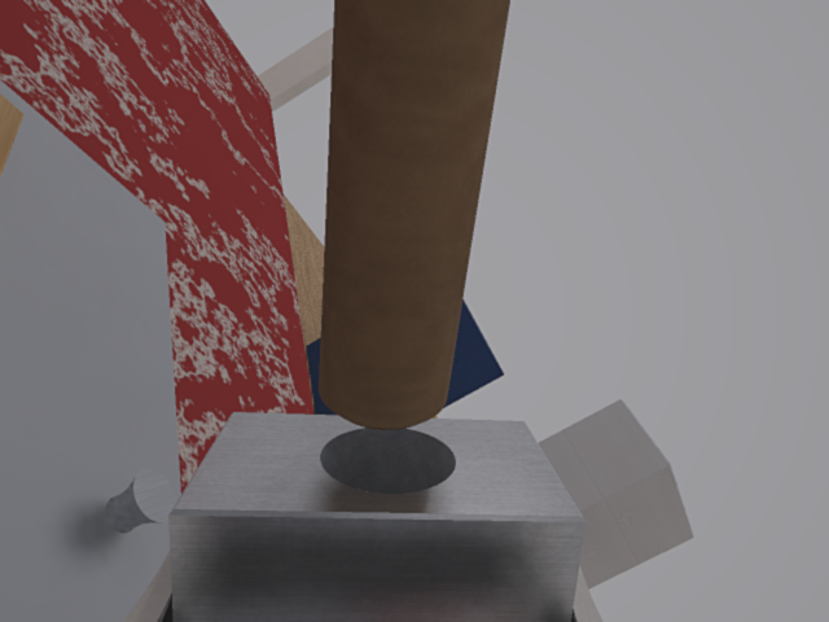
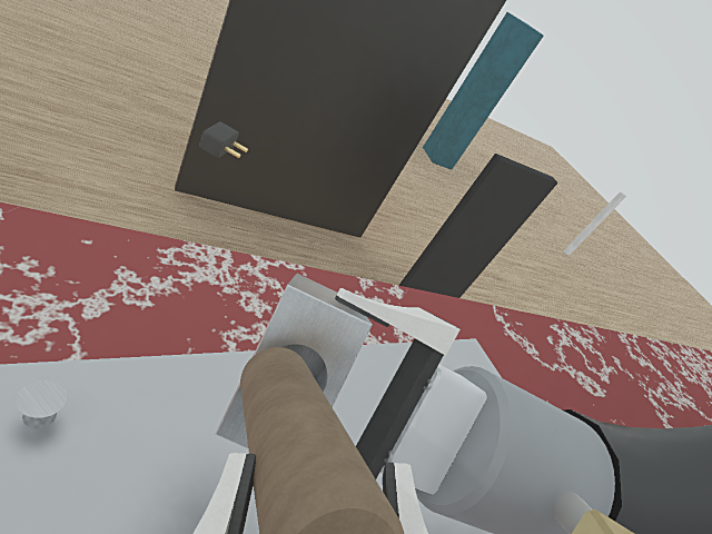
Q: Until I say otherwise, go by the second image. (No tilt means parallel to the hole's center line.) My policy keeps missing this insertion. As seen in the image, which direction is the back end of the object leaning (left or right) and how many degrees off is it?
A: Right, 12.0 degrees
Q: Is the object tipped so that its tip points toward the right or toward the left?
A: Its tip points toward the left.
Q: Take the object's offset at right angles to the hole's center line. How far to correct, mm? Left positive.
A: -6.6 mm
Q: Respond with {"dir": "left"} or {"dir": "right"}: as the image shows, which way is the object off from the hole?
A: {"dir": "left"}
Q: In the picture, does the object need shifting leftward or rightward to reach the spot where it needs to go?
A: It needs shifting rightward.
